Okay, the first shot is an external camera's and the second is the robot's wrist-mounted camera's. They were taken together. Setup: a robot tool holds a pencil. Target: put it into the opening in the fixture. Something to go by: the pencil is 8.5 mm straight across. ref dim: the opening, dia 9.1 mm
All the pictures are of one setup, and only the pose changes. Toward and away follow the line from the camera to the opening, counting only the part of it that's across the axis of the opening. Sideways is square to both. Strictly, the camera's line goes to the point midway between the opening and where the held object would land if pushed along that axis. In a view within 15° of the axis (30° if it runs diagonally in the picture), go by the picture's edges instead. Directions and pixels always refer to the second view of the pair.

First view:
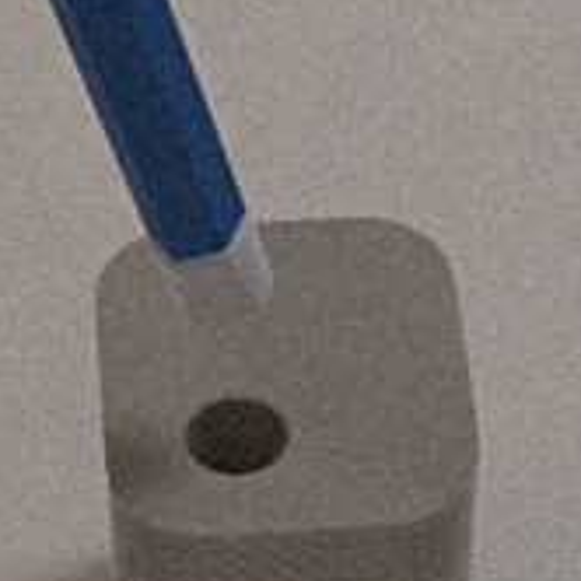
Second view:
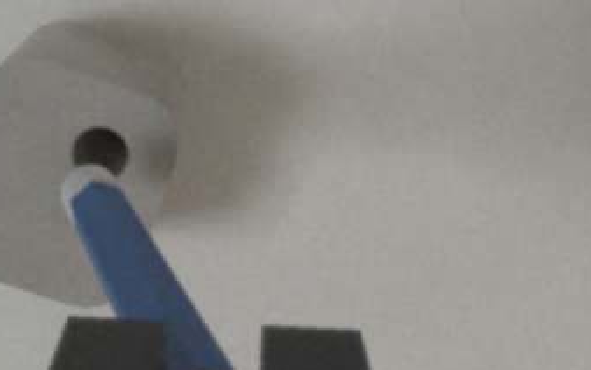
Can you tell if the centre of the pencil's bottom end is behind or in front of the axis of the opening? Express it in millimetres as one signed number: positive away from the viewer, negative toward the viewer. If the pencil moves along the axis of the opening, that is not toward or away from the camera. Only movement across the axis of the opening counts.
1

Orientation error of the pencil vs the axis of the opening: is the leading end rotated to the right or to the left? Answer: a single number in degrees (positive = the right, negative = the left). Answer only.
-13

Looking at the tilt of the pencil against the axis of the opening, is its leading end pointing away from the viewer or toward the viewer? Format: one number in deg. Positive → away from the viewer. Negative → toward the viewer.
6

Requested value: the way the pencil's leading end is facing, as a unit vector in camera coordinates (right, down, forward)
[-0.23, -0.22, 0.95]

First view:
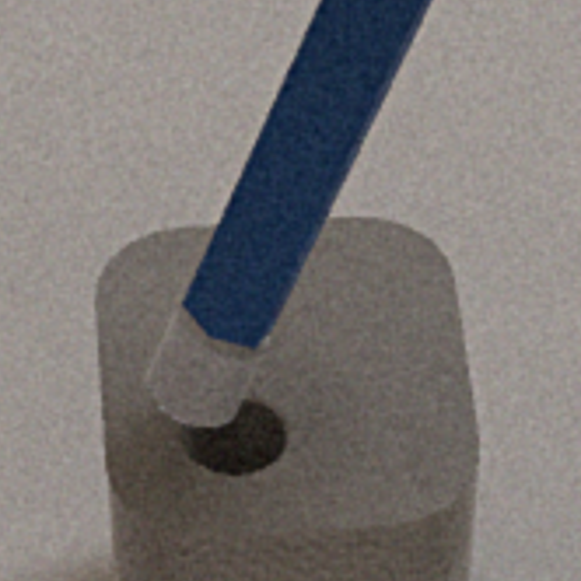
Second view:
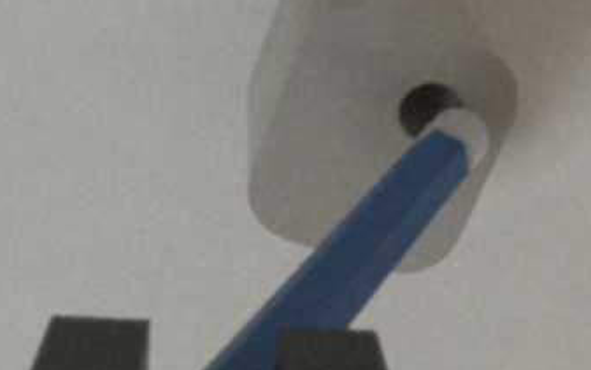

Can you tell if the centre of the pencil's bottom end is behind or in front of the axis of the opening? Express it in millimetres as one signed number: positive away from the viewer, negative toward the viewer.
3

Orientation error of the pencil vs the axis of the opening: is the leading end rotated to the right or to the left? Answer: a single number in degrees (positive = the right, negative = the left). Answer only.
23

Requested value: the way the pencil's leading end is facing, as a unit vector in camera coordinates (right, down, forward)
[0.44, -0.34, 0.83]

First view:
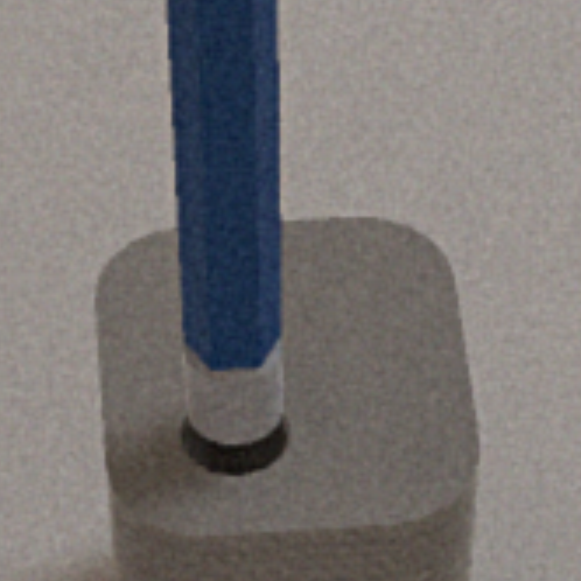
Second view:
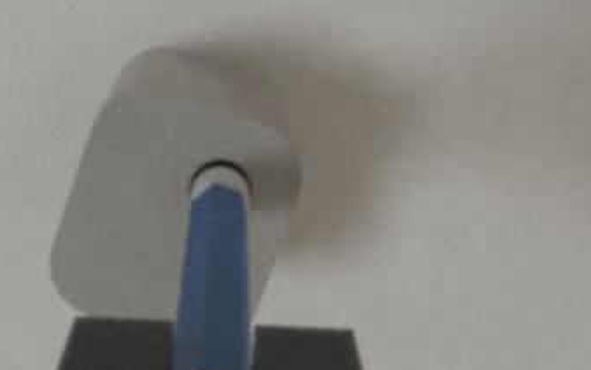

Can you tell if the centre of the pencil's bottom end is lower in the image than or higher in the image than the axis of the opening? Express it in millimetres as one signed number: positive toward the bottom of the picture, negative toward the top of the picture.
0

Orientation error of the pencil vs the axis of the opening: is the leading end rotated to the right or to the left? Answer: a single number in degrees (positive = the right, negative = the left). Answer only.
0

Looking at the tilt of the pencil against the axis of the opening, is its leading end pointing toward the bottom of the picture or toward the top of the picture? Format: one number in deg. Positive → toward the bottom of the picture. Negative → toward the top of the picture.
0

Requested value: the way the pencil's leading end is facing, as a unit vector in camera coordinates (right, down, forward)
[0.02, -0.22, 0.98]

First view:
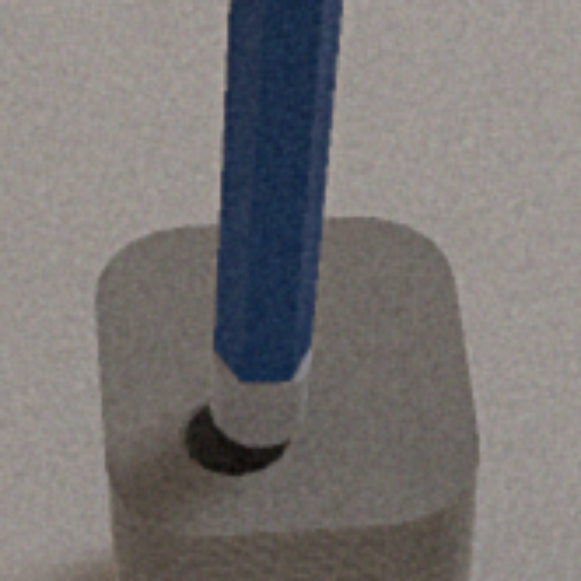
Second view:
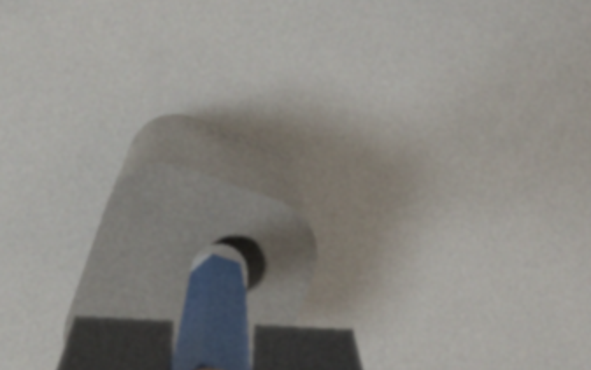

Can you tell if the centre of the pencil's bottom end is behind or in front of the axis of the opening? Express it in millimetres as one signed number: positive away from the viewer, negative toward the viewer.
1

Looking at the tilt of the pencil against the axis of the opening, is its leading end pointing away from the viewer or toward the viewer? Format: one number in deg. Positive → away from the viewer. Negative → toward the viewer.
8

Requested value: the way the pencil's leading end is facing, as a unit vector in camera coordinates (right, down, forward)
[0.01, -0.06, 1.00]

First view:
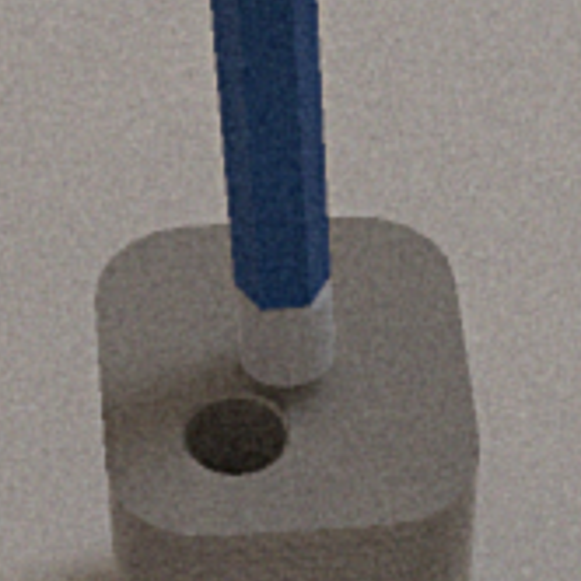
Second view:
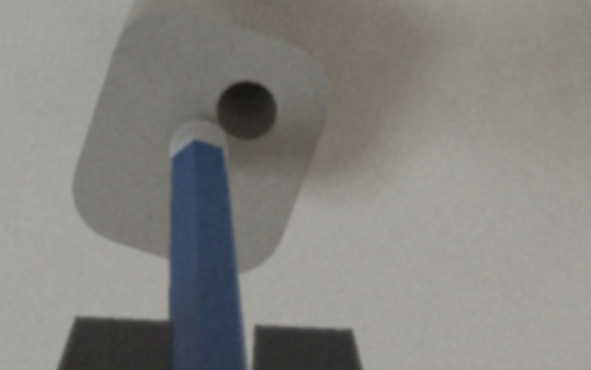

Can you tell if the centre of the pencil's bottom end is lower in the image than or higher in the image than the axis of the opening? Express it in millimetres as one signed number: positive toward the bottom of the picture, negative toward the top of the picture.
5

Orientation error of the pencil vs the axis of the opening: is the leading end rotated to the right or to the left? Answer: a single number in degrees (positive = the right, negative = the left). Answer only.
-1

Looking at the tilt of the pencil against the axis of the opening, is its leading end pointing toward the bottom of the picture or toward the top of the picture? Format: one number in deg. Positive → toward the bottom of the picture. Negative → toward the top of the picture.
-3

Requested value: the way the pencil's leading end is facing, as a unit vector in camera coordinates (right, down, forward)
[-0.03, -0.31, 0.95]

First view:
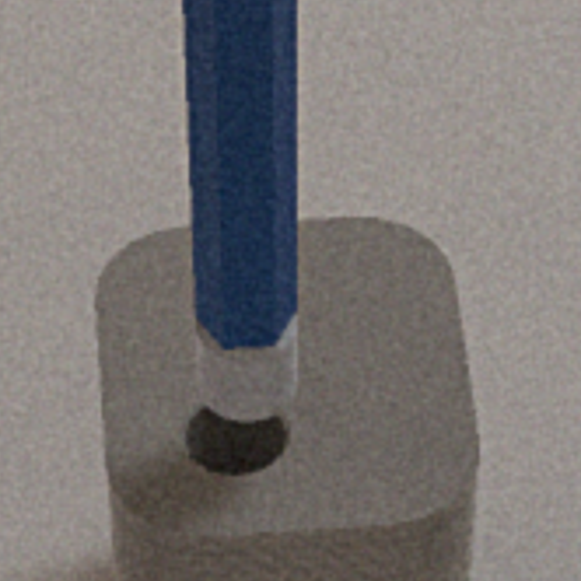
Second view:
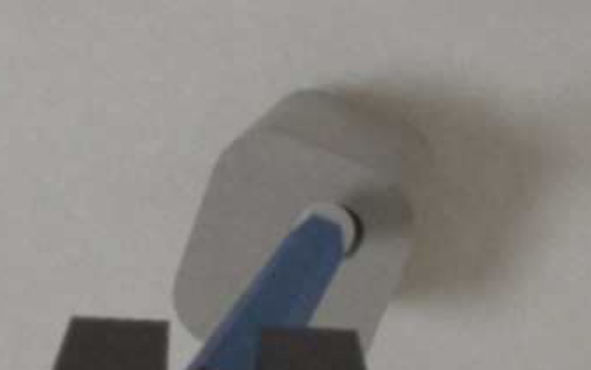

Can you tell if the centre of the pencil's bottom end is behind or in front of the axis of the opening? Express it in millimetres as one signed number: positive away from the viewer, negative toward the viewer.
-3

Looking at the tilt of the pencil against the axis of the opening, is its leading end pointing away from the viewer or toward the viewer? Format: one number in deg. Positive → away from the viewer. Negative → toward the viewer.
3

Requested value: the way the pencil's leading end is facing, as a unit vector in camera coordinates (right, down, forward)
[0.22, -0.15, 0.96]
